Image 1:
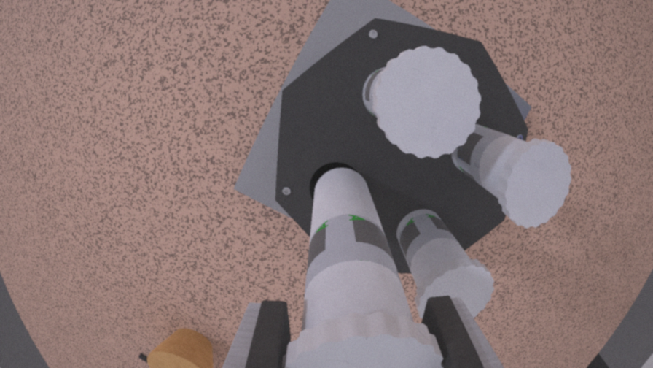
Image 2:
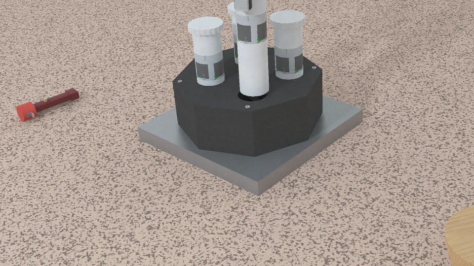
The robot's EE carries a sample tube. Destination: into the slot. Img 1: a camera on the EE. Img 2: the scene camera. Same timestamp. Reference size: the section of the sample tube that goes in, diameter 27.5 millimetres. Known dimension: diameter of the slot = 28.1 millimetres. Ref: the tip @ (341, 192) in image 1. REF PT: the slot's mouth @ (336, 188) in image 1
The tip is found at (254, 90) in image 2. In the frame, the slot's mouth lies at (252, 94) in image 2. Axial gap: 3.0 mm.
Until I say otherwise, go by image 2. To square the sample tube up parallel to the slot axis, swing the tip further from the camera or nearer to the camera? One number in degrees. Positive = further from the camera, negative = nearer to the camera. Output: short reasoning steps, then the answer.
If it were straight, the sample tube would be seen about 63° from end-on
It's seen about 63° from end-on
Its rear end leans 63 - 63 = 0°
So: 0

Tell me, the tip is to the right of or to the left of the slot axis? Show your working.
Tip at (254, 90), slot at (252, 94)
Gap along the axis ≈ 3.0 mm
Pushed straight in, it lands at (254, 93)
Its miss has a component of 2.3 px to the right
Scale that way ≈ 1.05 px/mm
Offset = 2.3 / 1.05 = 2.2 mm
So: right

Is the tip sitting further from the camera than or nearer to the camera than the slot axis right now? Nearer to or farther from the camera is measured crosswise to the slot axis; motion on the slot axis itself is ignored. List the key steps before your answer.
Image 2: tip at (254, 90), slot at (252, 94)
Image 1: tip at (341, 192), slot at (336, 188)
Let g be the gap along the axis, d the offset away from image 2's camera, and s the offset to the right in image 2
s ≈ 2.2 mm
In image 2 it looks 3.6 mm out along the axis: 0.89 g + 0.46 d = 3.6
In image 1 it looks 2.5 mm across the axis (right is positive): 0.98 d + 0.18 s = 2.5
Solving: g = 2.9 mm, d = 2.1 mm
So: further

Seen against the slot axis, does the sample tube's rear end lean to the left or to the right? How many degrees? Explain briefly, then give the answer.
Tip at (254, 90)
50 mm back along its center line: (252, 41)
If it were straight, that would be at (251, 41)
The difference has a component of 0.8 px to the right
At about 1.09 px/mm, that's 0.8 / 1.09 = 0.7 mm
Its rear end leans asin(0.7 / 50) = 1° that way, so its tip points to the left
So: right, 1°

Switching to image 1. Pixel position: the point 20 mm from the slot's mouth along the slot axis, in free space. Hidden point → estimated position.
(337, 203)

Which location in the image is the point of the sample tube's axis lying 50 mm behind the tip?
(347, 243)

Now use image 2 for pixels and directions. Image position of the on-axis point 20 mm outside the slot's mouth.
(251, 75)

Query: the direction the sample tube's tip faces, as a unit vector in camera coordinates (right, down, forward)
[0.05, 0.86, 0.50]

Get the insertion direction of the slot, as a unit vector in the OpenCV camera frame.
[0.07, 0.86, 0.51]

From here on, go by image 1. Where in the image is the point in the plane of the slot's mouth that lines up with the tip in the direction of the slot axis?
(341, 190)
